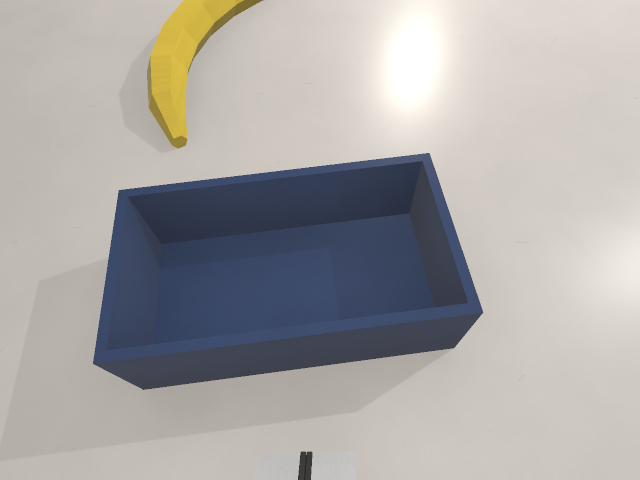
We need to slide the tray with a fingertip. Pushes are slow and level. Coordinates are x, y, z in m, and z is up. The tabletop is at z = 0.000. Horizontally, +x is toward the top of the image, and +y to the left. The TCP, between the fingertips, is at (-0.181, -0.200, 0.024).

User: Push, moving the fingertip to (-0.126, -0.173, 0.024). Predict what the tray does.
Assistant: It slides, and turns clockwise by about 15° (seen from above).
